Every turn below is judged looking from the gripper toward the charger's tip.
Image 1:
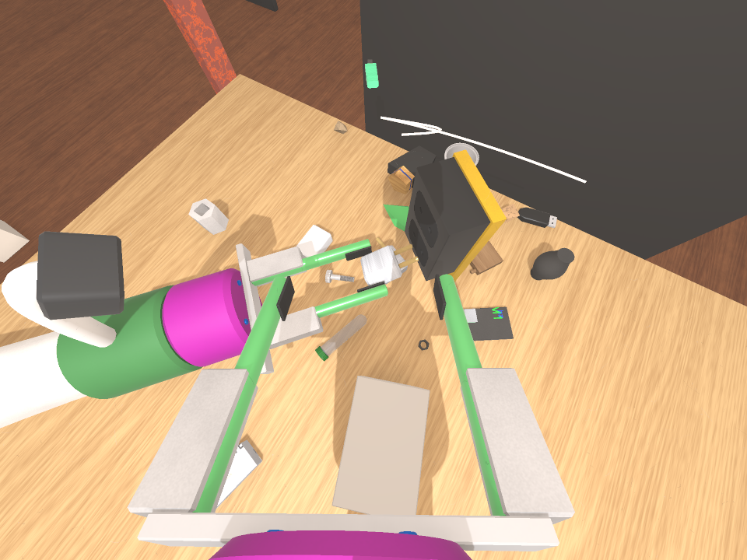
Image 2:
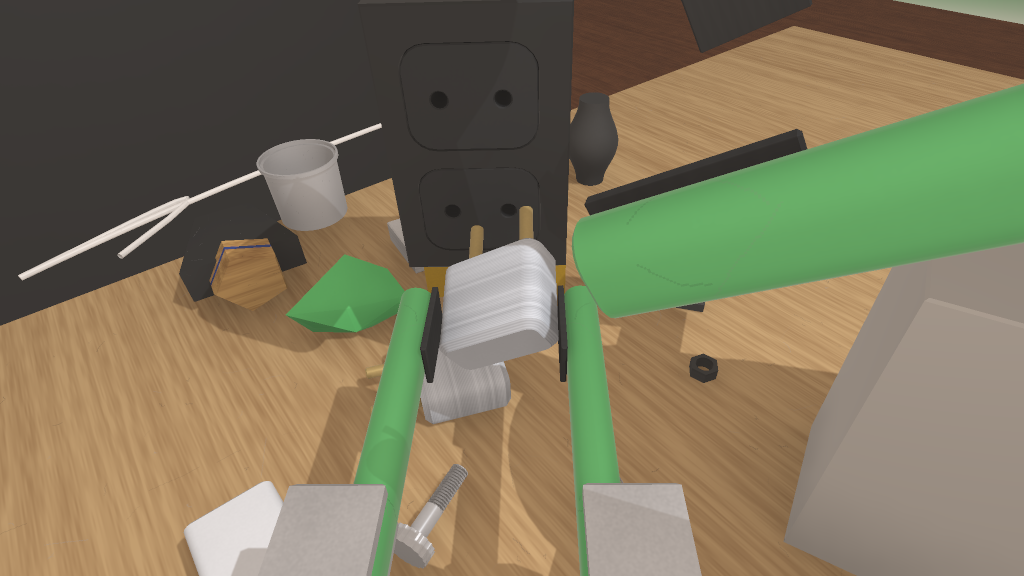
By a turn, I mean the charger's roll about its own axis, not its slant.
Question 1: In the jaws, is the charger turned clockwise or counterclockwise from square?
counterclockwise
